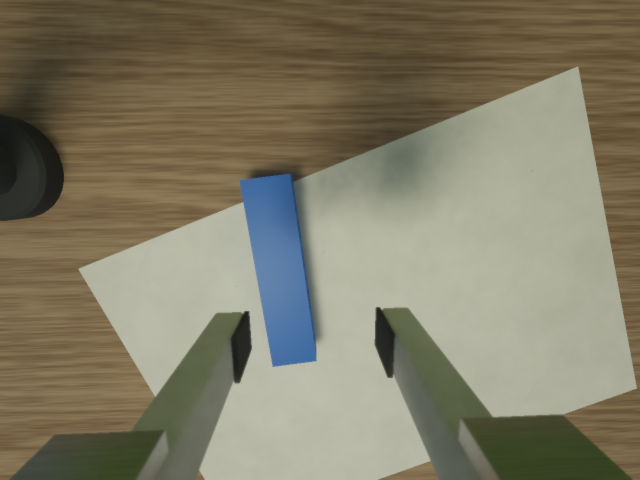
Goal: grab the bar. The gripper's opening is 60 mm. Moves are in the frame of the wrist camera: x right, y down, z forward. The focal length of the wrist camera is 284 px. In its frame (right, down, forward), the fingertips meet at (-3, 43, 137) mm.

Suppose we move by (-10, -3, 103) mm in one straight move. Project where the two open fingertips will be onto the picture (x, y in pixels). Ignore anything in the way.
(269, 287) and (340, 286)

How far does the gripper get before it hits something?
All the way

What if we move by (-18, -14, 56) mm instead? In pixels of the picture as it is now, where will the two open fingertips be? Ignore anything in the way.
(245, 282) and (333, 280)

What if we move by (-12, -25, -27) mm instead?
(203, 285) and (357, 282)

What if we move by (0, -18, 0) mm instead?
(250, 292) and (374, 288)

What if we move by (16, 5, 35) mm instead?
(290, 319) and (389, 316)
